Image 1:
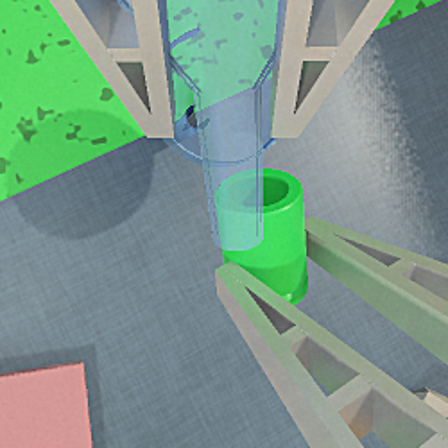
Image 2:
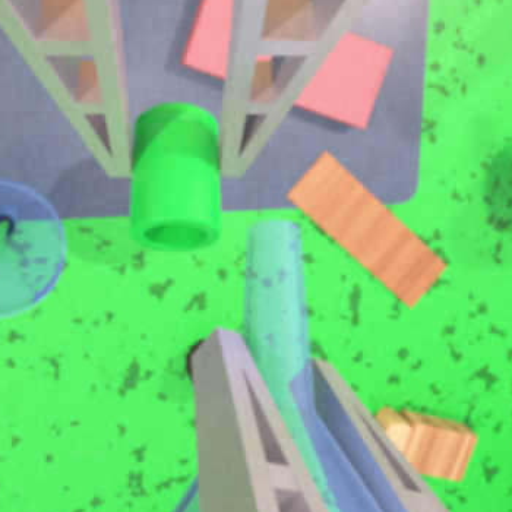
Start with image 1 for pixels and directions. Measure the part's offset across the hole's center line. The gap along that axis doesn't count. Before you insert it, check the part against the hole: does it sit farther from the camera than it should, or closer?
Closer
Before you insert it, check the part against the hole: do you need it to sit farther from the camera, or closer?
Farther
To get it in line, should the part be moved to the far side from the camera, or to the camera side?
To the far side from the camera, 22 mm.
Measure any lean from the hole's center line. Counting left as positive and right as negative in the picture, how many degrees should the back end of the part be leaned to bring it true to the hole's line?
2°
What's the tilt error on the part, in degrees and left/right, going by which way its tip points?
2° left
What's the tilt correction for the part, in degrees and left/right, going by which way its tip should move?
2° right
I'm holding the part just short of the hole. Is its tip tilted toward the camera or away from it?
Toward the camera.
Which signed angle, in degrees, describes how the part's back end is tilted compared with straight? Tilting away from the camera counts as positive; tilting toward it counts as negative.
+2°
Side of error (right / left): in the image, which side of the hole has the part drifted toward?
Left
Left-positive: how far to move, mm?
-5 mm
